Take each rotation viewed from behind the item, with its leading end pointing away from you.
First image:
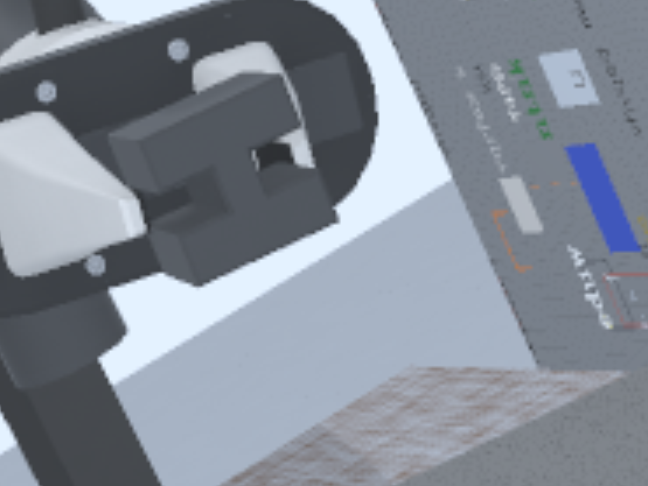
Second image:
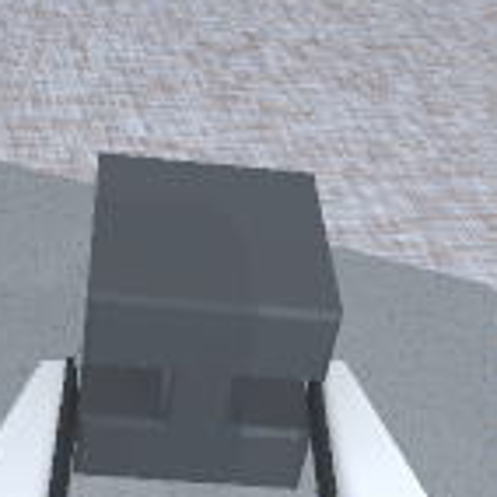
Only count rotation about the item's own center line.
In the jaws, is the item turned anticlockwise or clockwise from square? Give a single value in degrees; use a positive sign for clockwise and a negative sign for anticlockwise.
7

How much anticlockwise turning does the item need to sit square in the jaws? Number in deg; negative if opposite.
7
